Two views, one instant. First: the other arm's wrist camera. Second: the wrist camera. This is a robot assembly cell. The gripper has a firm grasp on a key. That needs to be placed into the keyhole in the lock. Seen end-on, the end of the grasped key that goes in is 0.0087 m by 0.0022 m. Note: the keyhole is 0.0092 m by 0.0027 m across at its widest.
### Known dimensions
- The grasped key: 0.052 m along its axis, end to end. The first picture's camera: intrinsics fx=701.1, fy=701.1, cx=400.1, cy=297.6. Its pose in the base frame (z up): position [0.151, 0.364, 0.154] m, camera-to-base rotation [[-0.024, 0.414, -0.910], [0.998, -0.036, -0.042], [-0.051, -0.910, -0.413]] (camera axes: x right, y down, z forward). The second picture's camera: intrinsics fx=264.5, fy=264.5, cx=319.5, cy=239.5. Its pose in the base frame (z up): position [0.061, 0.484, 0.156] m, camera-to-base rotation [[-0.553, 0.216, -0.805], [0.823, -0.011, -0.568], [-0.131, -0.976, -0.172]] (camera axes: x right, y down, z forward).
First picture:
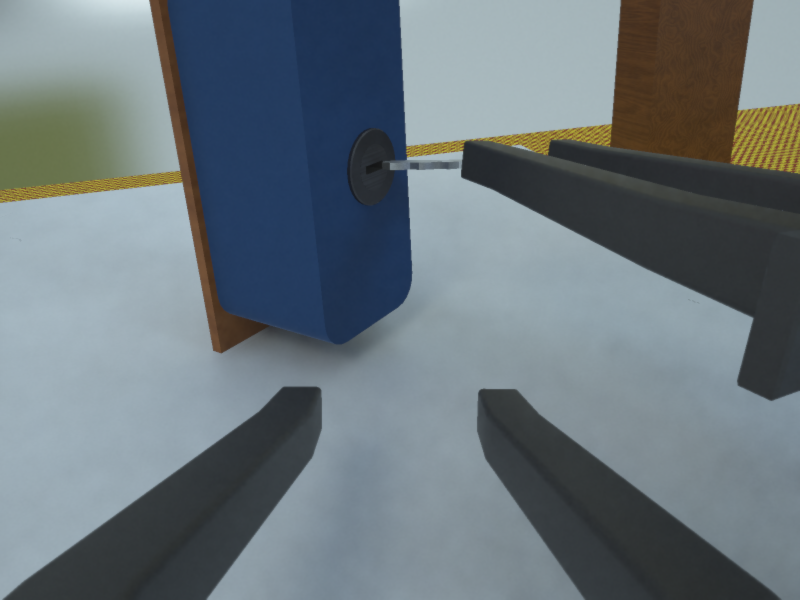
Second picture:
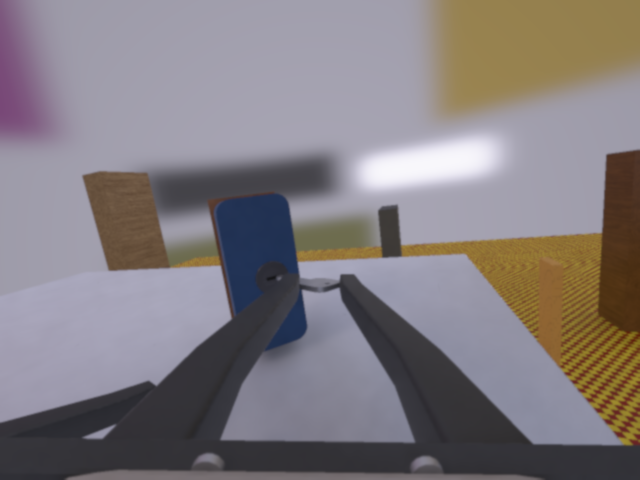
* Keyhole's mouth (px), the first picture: (374, 167)
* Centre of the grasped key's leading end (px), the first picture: (383, 165)
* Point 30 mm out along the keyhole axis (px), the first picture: (457, 177)
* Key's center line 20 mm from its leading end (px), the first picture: (445, 164)
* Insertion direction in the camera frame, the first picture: [-0.83, -0.19, 0.52]
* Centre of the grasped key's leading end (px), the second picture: (278, 277)
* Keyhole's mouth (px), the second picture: (272, 277)
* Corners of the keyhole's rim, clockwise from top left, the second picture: (266, 277), (278, 274), (279, 278), (266, 281)
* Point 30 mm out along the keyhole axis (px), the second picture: (284, 289)
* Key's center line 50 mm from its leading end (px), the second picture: (330, 286)
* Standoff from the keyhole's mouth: 1 mm
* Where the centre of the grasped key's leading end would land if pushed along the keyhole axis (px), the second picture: (277, 276)
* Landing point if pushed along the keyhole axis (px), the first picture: (381, 165)

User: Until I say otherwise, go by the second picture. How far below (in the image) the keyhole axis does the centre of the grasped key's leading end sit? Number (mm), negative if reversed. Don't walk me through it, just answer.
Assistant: 0

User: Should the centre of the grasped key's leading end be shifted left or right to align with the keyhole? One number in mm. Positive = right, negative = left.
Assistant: -4

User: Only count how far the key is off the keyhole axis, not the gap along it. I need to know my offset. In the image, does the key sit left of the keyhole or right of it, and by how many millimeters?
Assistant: Right of it, 4 mm

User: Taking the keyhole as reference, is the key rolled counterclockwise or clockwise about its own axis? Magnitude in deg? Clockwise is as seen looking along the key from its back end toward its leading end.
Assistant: Clockwise, 8°

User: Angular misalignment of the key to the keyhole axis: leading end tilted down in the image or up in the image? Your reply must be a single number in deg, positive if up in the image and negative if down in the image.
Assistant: -3

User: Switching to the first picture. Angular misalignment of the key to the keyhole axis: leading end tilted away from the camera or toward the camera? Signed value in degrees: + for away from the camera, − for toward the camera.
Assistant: -23

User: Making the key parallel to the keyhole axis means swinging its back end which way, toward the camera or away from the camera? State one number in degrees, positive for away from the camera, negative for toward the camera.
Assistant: -23
